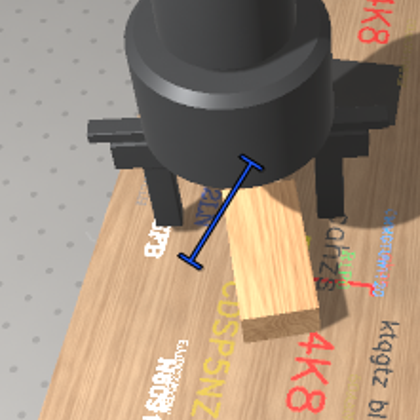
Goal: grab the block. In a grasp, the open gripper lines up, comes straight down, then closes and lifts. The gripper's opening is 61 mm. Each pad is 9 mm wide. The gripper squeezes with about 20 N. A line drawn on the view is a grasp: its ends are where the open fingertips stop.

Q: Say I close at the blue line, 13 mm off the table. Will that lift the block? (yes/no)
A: no
